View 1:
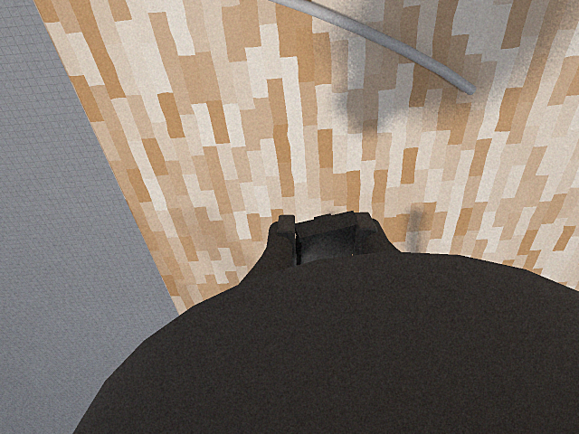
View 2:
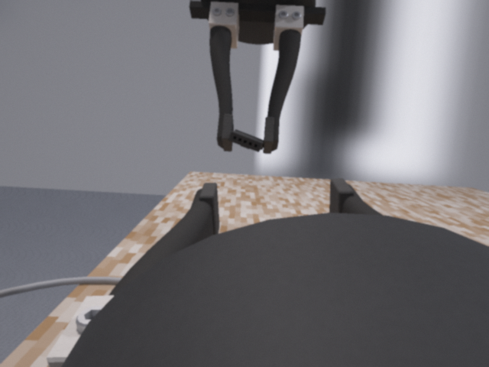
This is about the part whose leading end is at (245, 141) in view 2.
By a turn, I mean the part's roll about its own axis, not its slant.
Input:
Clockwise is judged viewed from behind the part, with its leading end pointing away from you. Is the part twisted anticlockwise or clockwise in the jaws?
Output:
Anticlockwise
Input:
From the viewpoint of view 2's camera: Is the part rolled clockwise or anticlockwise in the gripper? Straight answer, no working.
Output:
Clockwise
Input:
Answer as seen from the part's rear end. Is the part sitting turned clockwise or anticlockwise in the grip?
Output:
Anticlockwise
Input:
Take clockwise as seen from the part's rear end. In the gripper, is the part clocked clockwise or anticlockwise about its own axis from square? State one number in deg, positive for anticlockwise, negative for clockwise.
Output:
+17
